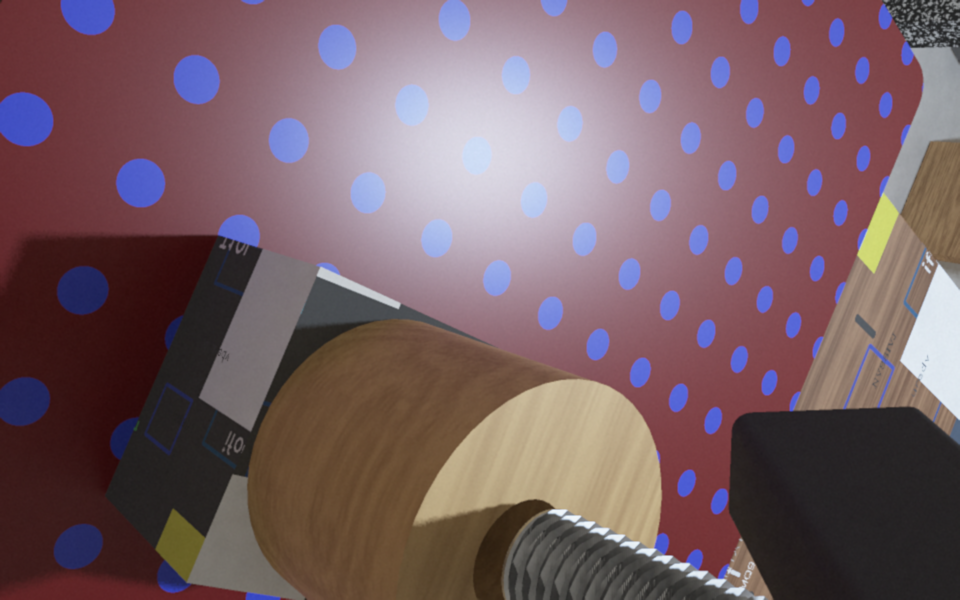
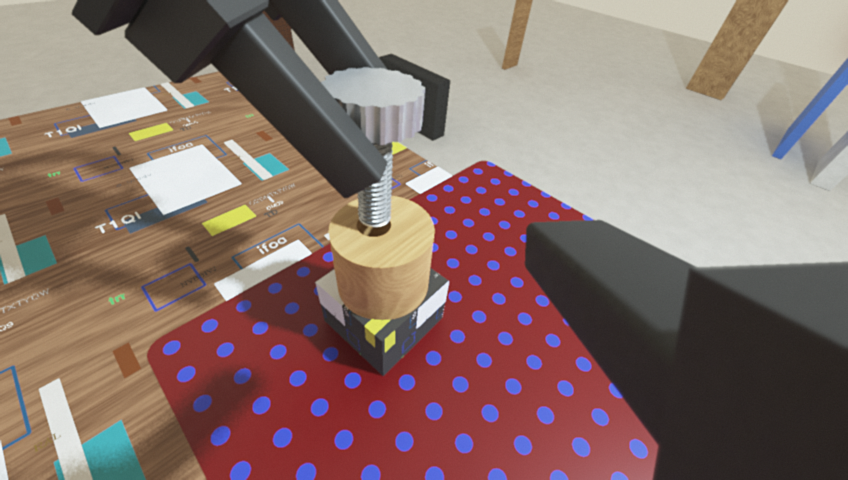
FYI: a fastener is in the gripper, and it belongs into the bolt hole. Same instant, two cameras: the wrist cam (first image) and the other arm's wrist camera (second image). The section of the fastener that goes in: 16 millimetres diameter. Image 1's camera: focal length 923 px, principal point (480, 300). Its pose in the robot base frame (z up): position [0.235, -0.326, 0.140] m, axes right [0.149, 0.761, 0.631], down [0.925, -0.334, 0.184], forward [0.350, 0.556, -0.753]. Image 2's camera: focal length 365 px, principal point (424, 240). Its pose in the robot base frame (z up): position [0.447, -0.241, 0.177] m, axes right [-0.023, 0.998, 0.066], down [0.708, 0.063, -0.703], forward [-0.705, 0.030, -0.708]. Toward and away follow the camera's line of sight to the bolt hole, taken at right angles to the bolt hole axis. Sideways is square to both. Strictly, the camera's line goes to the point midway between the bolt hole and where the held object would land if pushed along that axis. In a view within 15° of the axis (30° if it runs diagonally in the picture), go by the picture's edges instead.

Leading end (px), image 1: (541, 562)
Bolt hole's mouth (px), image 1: (520, 557)
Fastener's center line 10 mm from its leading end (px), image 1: (595, 590)
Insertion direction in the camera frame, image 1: [-0.63, -0.18, 0.75]
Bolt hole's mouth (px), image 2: (373, 224)
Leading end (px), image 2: (374, 217)
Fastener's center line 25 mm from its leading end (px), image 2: (374, 173)
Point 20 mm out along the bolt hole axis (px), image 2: (372, 192)
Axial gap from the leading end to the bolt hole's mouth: 4.1 mm
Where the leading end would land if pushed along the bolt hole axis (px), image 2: (375, 223)
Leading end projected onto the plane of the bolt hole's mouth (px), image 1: (521, 550)
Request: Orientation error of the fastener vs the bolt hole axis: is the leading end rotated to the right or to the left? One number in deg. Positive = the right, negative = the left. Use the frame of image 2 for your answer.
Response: -1
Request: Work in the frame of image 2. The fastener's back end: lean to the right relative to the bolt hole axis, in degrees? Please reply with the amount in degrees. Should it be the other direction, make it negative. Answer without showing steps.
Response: 1
